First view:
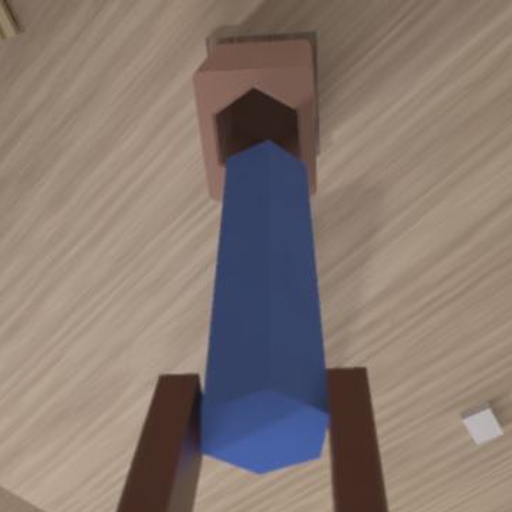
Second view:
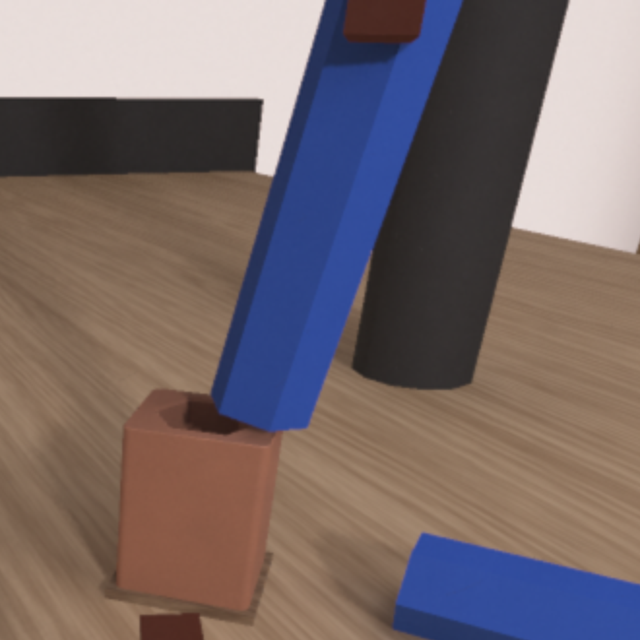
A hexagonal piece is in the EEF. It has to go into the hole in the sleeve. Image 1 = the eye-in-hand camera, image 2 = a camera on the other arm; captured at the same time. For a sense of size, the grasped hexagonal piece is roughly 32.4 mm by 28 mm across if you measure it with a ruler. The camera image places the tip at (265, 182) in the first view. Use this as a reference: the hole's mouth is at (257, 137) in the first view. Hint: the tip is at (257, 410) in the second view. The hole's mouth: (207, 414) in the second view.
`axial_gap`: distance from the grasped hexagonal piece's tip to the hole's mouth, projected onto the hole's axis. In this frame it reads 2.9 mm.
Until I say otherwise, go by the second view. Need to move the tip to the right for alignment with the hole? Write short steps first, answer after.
Tip at (257, 410), hole at (207, 414)
Gap along the axis ≈ 2.9 mm
Pushed straight in, it lands at (256, 419)
Its miss has a component of 49.3 px to the right
Scale that way ≈ 3.23 px/mm
Offset = 49.3 / 3.23 = 15.3 mm
So: No
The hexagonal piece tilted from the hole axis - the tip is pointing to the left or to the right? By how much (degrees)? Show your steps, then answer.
Tip at (257, 410)
50 mm back along its center line: (312, 244)
If it were straight, that would be at (279, 239)
The difference has a component of 32.7 px to the right
At about 3.65 px/mm, that's 32.7 / 3.65 = 9.0 mm
Its tail end leans asin(9.0 / 50) = 10° that way, so its tip points to the left
So: 10 degrees left
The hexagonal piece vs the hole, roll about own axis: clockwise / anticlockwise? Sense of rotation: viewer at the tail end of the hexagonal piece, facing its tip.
Clockwise
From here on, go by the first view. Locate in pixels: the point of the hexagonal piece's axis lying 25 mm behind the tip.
(265, 221)
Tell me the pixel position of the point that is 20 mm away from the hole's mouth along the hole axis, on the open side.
(254, 155)
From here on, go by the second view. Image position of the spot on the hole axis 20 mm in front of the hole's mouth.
(213, 351)
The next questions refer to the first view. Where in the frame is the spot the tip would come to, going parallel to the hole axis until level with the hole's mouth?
(265, 179)
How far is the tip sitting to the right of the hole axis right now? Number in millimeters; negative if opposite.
5.2
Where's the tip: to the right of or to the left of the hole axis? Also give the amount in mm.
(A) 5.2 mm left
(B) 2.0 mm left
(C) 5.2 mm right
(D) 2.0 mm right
C
